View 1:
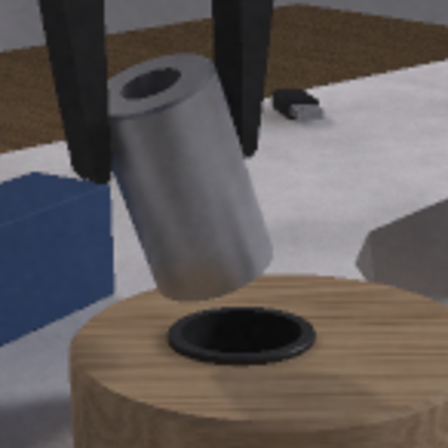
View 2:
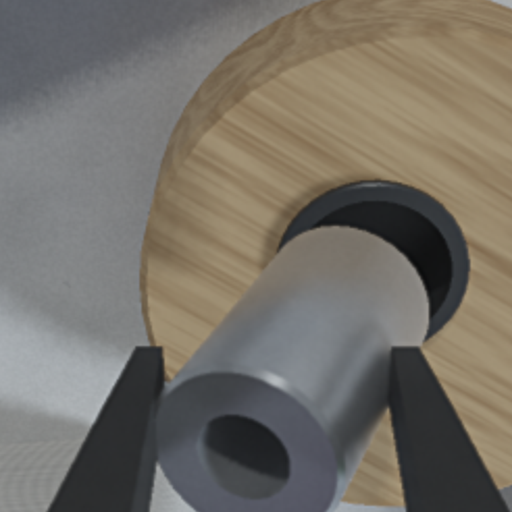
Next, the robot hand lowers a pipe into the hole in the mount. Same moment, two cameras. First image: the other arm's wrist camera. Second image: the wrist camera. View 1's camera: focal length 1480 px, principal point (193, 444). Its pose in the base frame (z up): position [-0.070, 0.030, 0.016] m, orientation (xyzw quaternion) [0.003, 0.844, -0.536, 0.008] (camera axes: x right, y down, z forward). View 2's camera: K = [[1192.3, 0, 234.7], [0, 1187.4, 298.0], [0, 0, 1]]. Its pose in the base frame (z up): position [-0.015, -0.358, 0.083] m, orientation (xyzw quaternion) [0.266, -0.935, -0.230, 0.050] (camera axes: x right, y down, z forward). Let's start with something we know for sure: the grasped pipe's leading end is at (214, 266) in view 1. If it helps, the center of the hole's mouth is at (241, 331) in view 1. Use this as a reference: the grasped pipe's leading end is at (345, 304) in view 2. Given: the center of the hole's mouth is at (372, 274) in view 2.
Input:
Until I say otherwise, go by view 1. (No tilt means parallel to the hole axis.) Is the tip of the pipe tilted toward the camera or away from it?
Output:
away
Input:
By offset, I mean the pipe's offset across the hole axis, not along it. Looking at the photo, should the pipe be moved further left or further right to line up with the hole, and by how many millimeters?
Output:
Further right, 6 mm
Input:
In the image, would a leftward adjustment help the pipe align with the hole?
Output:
No
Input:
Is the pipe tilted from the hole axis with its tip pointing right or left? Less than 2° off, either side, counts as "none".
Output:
right
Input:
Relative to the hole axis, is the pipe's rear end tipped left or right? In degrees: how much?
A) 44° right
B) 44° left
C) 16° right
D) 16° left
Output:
D
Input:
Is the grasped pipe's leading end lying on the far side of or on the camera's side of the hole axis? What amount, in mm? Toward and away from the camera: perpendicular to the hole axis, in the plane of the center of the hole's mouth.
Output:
camera's side, 1 mm
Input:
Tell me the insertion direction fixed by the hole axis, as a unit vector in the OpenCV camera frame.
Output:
[0.02, 0.91, 0.42]
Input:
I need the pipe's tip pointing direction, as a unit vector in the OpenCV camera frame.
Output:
[0.30, 0.76, 0.57]
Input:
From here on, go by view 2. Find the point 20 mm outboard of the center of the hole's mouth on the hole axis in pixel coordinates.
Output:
(381, 328)
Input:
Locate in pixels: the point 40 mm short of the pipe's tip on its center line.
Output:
(258, 435)
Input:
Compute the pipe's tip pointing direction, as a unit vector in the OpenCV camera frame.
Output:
[0.37, -0.44, 0.82]
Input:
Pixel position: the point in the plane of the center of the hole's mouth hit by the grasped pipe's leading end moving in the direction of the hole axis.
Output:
(340, 262)
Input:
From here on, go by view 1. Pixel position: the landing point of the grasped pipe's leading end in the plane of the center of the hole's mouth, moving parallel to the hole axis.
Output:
(215, 332)
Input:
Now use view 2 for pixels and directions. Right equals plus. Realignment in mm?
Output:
5 mm
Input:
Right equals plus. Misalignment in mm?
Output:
-5 mm
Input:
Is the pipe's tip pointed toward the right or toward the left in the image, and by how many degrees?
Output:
Toward the right, 20°
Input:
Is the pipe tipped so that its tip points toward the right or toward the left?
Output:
Its tip points toward the right.
